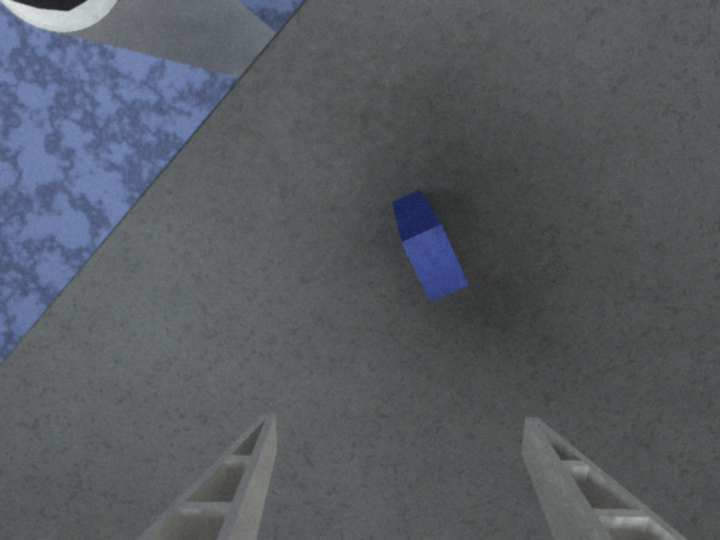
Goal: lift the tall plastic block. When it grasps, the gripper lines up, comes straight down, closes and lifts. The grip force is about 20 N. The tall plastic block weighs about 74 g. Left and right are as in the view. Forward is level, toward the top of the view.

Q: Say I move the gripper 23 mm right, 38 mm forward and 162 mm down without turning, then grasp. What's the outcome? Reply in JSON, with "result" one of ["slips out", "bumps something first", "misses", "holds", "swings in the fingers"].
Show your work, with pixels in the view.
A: Open fingertips: [364, 199] and [488, 201]
Their height above the table: 73 mm
Way in: clear.
The fingers overlap it by 42 mm from their tips.
They meet a corner or a slope.
That's too steep for friction to hold.
Answer: {"result": "slips out"}

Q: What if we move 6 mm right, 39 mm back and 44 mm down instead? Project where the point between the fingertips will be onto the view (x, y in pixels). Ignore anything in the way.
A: [405, 453]

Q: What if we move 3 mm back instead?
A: [399, 443]

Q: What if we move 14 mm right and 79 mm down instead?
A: [423, 322]

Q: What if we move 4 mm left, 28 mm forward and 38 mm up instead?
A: [390, 423]

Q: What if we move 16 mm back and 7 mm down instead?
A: [396, 464]

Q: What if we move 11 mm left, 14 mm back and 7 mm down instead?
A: [360, 458]

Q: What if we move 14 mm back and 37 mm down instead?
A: [392, 405]

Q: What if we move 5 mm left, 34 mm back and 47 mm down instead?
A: [377, 437]
